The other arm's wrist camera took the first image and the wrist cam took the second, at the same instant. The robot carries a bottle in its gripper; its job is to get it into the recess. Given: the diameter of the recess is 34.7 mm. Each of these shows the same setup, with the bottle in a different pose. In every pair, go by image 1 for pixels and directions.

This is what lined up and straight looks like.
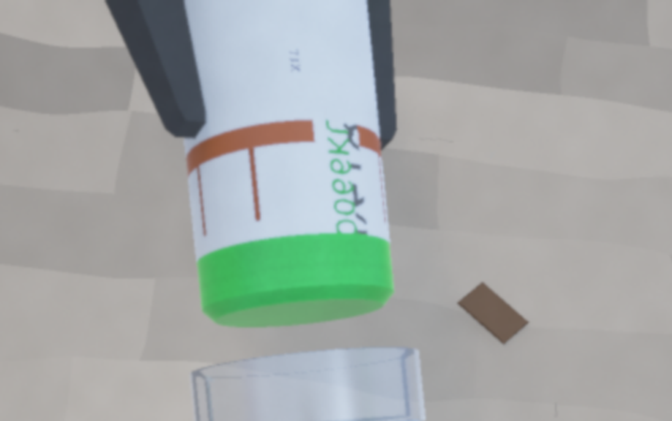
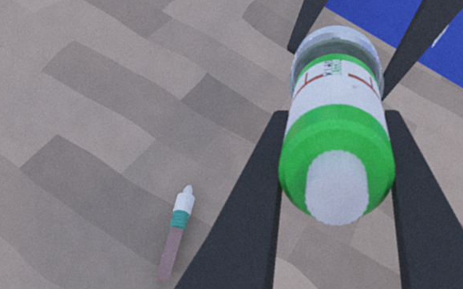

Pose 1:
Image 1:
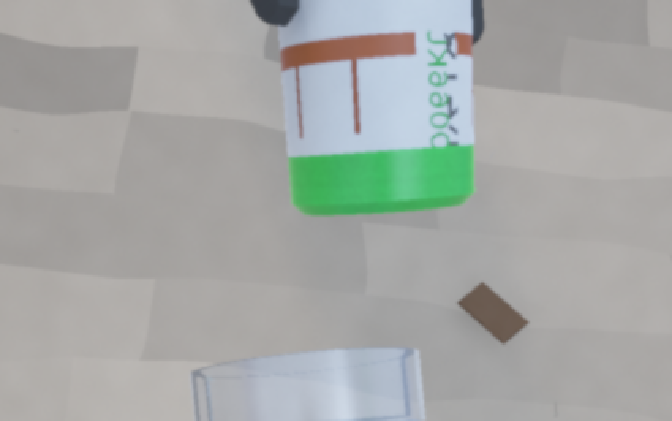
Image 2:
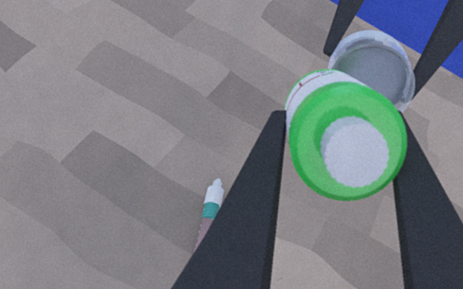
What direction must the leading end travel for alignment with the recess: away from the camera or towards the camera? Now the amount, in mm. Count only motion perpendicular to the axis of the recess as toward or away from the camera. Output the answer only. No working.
Towards, 11 mm

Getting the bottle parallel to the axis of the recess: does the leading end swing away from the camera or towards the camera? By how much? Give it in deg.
Towards, 16°

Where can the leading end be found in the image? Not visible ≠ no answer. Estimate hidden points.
(382, 208)

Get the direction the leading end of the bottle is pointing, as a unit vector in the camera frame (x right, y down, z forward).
[0.07, 0.95, 0.29]

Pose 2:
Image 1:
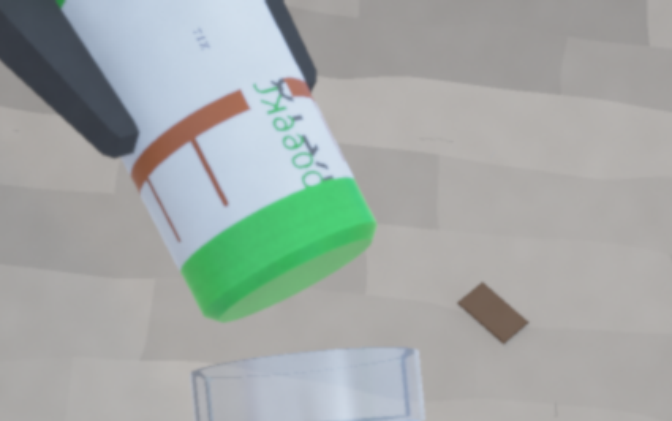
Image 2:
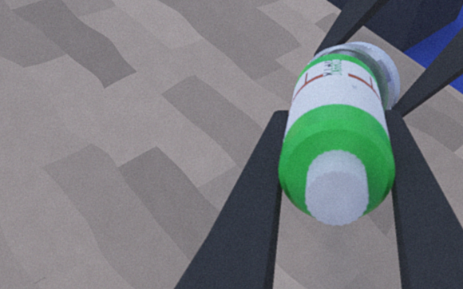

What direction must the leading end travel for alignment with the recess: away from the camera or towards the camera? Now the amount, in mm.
Away, 3 mm

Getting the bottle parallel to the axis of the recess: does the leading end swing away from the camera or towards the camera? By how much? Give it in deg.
Towards, 1°

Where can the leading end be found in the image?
(295, 281)

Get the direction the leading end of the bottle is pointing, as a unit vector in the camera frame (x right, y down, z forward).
[0.46, 0.89, 0.04]
